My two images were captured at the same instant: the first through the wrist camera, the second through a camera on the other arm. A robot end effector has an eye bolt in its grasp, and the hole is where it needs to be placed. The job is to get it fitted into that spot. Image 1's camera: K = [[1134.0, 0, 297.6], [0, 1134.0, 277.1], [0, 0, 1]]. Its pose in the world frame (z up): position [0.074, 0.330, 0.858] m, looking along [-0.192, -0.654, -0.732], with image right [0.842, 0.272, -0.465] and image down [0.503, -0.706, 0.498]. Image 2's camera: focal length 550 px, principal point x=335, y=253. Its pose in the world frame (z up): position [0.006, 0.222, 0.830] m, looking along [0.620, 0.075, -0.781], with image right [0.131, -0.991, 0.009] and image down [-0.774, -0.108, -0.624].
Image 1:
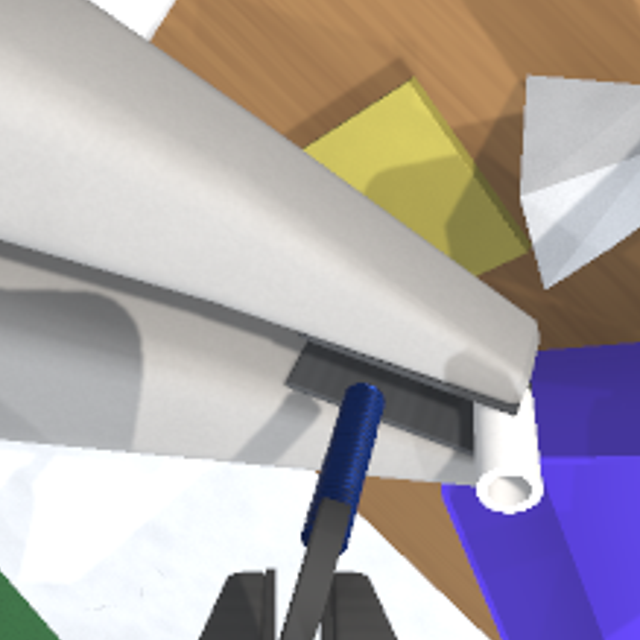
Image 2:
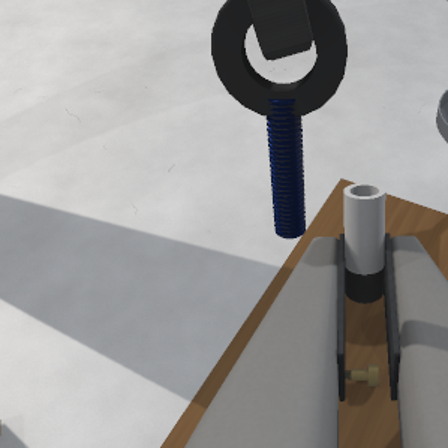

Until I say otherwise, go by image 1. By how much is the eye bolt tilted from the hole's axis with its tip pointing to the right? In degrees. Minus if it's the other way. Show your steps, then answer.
Tip at x=364, y=398
30 mm back along its center line: x=305, y=605
If it were straight, that would be at x=349, y=610
The difference has a component of 43.9 px to the left
At about 10.45 px/mm, that's 43.9 / 10.45 = 4.2 mm
Its rear end leans asin(4.2 / 30) = 8° that way, so its tip points to the right
Answer: 8

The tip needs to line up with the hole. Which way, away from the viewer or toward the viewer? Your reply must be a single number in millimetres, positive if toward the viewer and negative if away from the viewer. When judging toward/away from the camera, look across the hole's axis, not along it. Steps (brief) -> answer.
Image 1: tip at x=364, y=398, hole at x=509, y=490
Image 2: tip at x=290, y=230, hole at x=364, y=190
Let g be the gap along the axis, d the offset away from image 1's camera, and s the offset to the right in image 1
s ≈ -17.2 mm
In image 1 it looks -11.2 mm out along the axis: 0.73 g + 0.68 d + 0.06 s = -11.2
In image 2 it looks -11.7 mm across the axis (right is positive): 0.96 d - 0.29 s = -11.7
Solving: g = 2.3 mm, d = -17.4 mm
Answer: -17.4

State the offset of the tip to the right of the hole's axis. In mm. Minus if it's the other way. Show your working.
Tip at x=364, y=398, hole at x=509, y=490
Gap along the axis ≈ 2.3 mm
Pushed straight in, it lands at x=365, y=385
Its miss has a component of 142.9 px to the left
Scale that way ≈ 8.3 px/mm
Offset = 142.9 / 8.3 = 17.2 mm
Answer: -17.2

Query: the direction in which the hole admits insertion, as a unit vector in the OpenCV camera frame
[0.09, -0.59, 0.80]

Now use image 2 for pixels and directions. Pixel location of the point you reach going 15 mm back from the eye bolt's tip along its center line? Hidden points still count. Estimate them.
x=285, y=143

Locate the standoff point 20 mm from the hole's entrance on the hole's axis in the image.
x=364, y=84

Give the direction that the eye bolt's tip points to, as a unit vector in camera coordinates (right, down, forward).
[0.00, 0.80, 0.60]

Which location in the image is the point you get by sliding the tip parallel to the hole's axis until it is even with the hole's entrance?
x=291, y=243

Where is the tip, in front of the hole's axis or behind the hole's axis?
in front

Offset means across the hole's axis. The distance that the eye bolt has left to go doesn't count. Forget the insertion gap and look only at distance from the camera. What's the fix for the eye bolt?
Move it away from the camera.

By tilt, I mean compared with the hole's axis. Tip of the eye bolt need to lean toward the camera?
Yes

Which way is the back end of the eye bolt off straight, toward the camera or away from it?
Toward the camera, by 8°.
